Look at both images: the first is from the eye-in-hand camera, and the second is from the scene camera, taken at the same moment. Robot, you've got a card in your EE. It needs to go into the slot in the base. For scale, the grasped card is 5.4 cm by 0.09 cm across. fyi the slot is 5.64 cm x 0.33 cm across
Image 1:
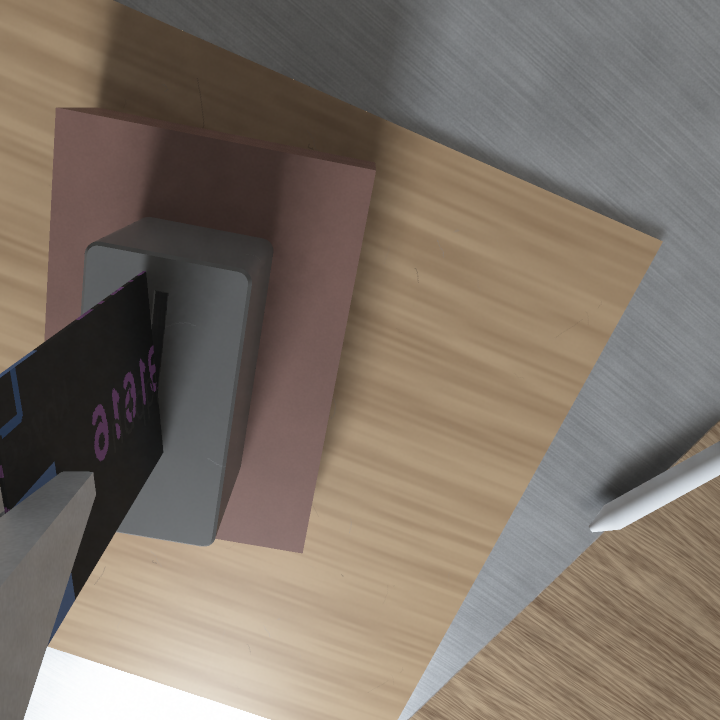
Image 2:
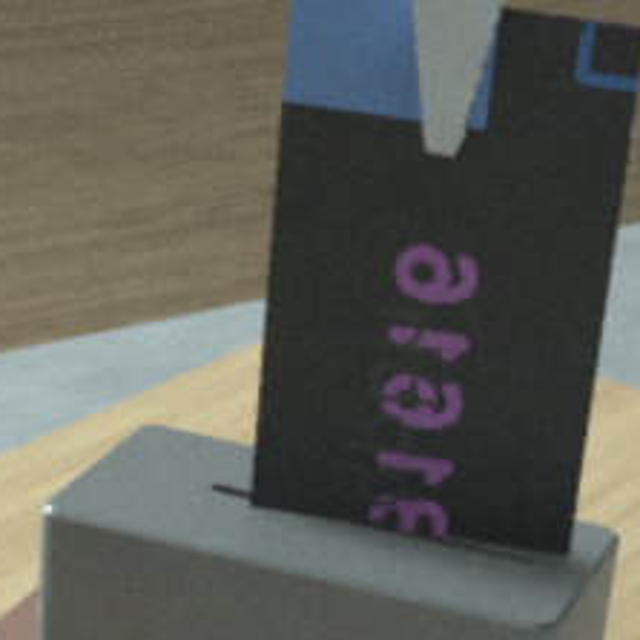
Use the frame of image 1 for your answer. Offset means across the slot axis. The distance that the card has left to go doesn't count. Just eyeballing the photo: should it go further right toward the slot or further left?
It should go further left.

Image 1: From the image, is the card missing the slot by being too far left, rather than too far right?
No

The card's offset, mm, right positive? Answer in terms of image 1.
1.3 mm

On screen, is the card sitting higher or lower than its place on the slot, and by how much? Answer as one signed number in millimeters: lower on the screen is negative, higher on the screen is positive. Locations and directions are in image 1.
+6.7 mm

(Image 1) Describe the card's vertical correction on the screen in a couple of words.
Move it down

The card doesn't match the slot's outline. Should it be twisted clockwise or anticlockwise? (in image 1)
clockwise

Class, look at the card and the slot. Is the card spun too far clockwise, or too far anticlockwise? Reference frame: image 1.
anticlockwise
